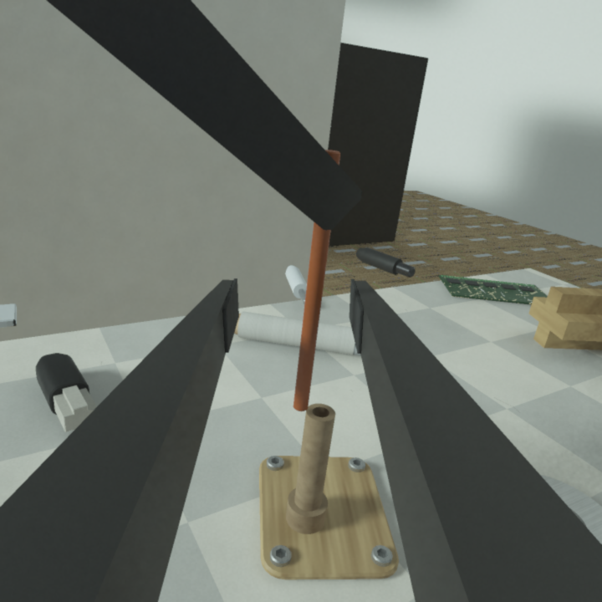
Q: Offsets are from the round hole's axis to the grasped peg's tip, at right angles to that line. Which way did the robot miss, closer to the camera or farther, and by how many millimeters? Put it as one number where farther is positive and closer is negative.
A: -2 mm
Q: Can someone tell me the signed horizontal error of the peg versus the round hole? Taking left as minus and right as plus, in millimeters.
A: -6 mm
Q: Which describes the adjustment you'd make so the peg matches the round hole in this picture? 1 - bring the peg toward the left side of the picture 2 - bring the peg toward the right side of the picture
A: 2
